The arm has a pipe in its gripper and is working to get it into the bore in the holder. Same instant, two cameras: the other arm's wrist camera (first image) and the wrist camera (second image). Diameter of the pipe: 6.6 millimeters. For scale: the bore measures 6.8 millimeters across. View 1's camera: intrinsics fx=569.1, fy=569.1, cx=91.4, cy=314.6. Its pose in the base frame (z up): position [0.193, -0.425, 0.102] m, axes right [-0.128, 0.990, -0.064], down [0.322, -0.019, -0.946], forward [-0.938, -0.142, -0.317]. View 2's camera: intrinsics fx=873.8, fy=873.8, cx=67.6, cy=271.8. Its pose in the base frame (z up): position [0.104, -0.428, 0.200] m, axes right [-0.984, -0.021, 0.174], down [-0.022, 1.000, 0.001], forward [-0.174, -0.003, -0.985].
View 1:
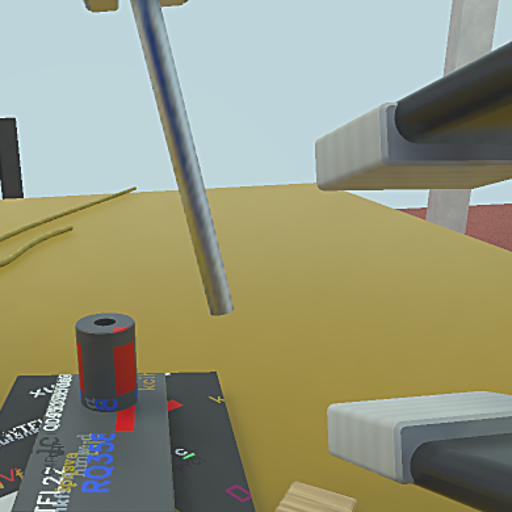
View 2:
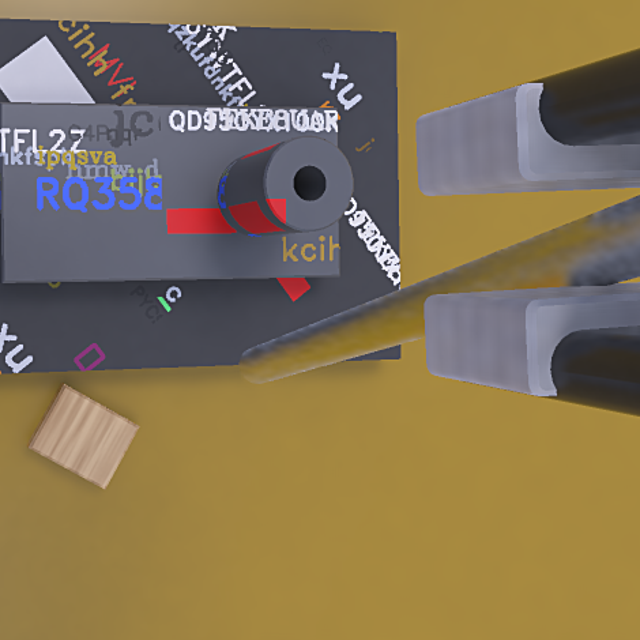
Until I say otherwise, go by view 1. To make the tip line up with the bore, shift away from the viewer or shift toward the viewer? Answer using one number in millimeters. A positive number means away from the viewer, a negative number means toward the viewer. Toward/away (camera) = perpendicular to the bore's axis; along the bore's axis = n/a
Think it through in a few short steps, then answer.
View 1: tip at (222, 311), bore at (104, 322)
View 2: tip at (256, 365), bore at (309, 183)
Let g be the gap along the axis, d the offset away from view 1's camera, and s the offset to the right in view 1
s ≈ 33.7 mm
In view 1 it looks 1.1 mm out along the axis: 0.94 g + 0.33 d - 0.03 s = 1.1
In view 2 it looks -15.5 mm out along the axis: 0.44 g + 0.88 d - 0.19 s = -15.5
Solving: g = 7.1 mm, d = -13.9 mm
Answer: 13.9

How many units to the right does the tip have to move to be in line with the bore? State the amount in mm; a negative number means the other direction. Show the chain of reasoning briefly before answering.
Tip at (222, 311), bore at (104, 322)
Gap along the axis ≈ 7.2 mm
Pushed straight in, it lands at (221, 335)
Its miss has a component of 116.5 px to the right
Scale that way ≈ 3.45 px/mm
Offset = 116.5 / 3.45 = 33.8 mm
Answer: -33.8

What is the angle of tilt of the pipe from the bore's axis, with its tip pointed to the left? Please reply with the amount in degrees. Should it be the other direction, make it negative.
-13

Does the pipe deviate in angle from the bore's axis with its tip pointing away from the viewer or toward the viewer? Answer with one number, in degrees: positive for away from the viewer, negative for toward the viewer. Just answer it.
0
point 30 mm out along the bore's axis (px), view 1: (98, 224)
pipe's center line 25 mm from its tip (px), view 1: (200, 222)
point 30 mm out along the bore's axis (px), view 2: (395, 164)
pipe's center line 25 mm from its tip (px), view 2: (319, 344)
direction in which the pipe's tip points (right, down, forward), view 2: [-0.18, 0.23, 0.96]
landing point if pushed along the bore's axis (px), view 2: (241, 361)
